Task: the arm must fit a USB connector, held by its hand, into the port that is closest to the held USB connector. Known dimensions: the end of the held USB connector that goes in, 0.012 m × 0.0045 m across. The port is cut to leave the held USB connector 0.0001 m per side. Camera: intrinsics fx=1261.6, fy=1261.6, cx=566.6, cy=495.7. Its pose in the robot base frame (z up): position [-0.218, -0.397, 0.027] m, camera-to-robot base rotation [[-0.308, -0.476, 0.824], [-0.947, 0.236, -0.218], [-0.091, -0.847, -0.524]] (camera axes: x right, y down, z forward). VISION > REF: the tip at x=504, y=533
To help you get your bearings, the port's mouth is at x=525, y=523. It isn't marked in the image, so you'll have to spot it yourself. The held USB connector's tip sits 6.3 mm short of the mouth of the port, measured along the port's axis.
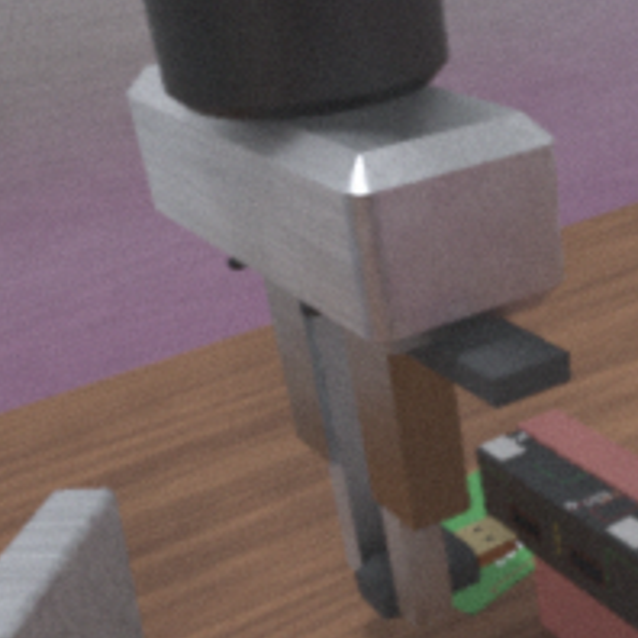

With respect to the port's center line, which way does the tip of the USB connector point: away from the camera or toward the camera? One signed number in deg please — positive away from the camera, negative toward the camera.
0

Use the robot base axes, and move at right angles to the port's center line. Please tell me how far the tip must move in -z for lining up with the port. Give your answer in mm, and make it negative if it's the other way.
0

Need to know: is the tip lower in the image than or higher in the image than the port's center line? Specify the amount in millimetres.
0 mm

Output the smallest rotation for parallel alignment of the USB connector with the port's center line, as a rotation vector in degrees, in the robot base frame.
[0, 0, 0]

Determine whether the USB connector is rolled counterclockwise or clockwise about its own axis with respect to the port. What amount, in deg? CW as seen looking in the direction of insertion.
Can't tell exactly from this view: probably between 14 deg clockwise and 16 deg counterclockwise. A closer look or another angle would help.

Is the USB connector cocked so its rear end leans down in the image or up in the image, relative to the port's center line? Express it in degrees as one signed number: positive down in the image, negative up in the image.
0

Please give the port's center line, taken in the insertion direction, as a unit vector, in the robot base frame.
[0.31, -0.95, 0.00]

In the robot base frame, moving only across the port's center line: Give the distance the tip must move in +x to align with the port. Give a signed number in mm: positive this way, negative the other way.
0

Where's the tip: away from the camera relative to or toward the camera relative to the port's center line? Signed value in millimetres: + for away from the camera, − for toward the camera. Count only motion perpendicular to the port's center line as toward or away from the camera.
0

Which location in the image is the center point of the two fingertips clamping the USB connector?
x=400, y=590

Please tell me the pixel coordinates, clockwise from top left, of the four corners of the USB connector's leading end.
x=489, y=515, x=517, y=535, x=519, y=551, x=491, y=530

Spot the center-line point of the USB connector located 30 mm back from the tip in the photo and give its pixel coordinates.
x=395, y=583

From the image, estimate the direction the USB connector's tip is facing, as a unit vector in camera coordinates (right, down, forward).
[0.81, -0.37, 0.46]

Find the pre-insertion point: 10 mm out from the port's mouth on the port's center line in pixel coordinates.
x=491, y=539

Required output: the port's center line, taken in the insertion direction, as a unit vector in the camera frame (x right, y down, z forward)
[0.81, -0.37, 0.46]

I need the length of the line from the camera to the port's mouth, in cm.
30.5 cm

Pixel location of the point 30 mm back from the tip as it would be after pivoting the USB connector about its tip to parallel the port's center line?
x=395, y=583

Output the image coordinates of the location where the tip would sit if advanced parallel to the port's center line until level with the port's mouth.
x=525, y=523

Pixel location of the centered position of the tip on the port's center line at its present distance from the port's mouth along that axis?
x=504, y=533

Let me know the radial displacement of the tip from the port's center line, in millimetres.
0 mm
